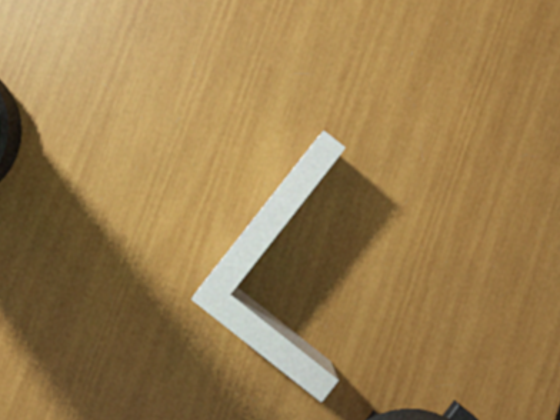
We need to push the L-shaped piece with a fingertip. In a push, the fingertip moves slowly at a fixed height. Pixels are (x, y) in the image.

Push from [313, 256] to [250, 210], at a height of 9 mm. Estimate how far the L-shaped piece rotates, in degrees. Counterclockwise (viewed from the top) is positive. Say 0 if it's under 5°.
12
